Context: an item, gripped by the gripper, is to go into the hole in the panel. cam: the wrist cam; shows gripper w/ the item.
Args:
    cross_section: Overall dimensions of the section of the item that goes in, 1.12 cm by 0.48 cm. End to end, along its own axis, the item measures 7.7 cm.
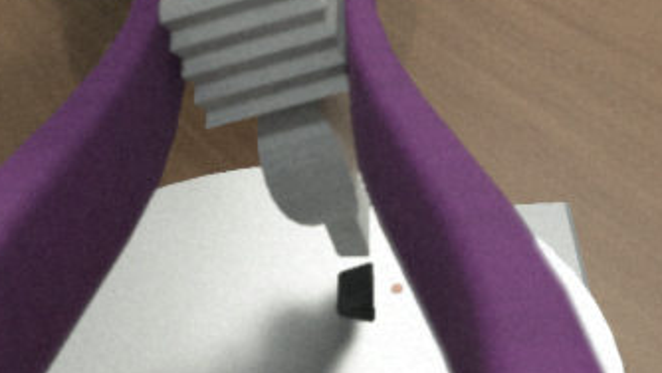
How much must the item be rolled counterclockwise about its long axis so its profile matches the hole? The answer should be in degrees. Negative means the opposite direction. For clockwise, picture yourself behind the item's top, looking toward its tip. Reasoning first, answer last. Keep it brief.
Across its tip, its midline runs from (337, 240) to (370, 231)
Matched to the hole, that would run from (337, 240) to (370, 231)
So it's rolled about 0°
Final answer: 0
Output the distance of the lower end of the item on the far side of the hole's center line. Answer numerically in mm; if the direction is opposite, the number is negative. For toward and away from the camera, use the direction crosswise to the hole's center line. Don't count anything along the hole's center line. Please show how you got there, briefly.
Tip at (354, 235), hole at (356, 291)
Gap along the axis ≈ 6.5 mm
Pushed straight in, it lands at (356, 272)
Its miss has a component of 18.9 px away from the camera
Scale that way ≈ 5.3 px/mm
Offset = 18.9 / 5.3 = 3.6 mm
Final answer: 3.6
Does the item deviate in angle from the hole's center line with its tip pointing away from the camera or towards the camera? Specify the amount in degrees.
towards, 5°
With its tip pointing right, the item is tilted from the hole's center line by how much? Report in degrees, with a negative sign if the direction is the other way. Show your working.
Tip at (354, 235)
30 mm back along its center line: (278, 42)
If it were straight, that would be at (341, 41)
The difference has a component of 63.3 px left
At about 8.46 px/mm, that's 63.3 / 8.46 = 7.5 mm
Its top leans asin(7.5 / 30) = 14° that way, so its tip points right
Final answer: 14
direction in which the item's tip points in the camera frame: [0.27, 0.85, 0.45]
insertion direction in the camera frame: [0.02, 0.85, 0.52]
